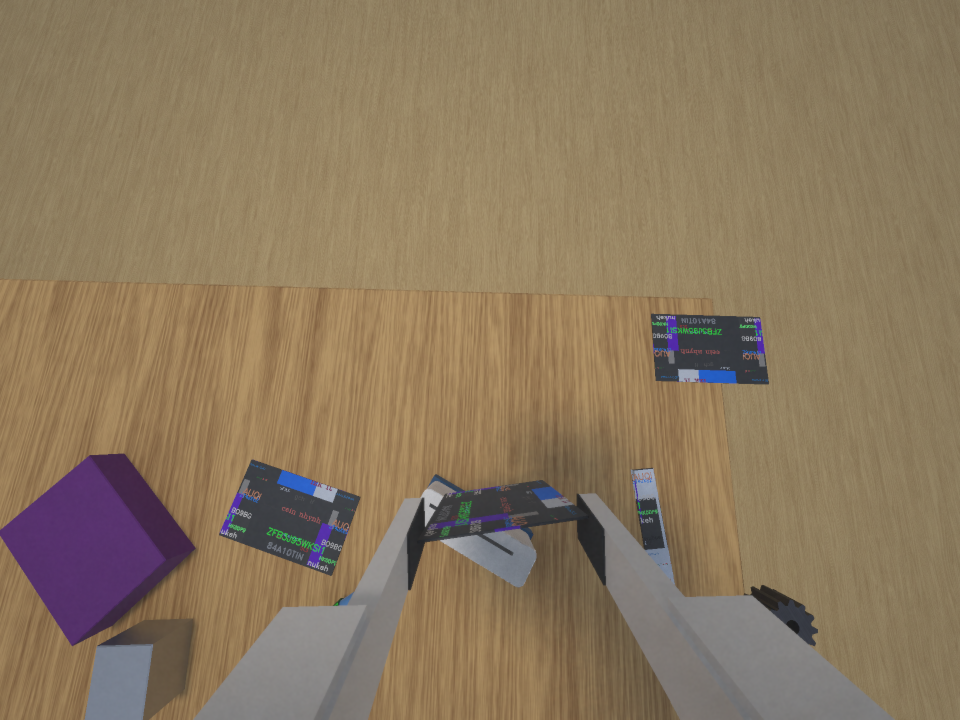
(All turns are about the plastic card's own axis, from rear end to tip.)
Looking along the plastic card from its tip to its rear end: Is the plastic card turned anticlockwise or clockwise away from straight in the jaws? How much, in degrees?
6° clockwise

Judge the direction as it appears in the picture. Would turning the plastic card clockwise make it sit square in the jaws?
yes

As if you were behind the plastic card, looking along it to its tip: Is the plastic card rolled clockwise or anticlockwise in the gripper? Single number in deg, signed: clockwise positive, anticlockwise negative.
-6

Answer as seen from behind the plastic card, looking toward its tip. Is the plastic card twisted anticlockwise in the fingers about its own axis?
yes
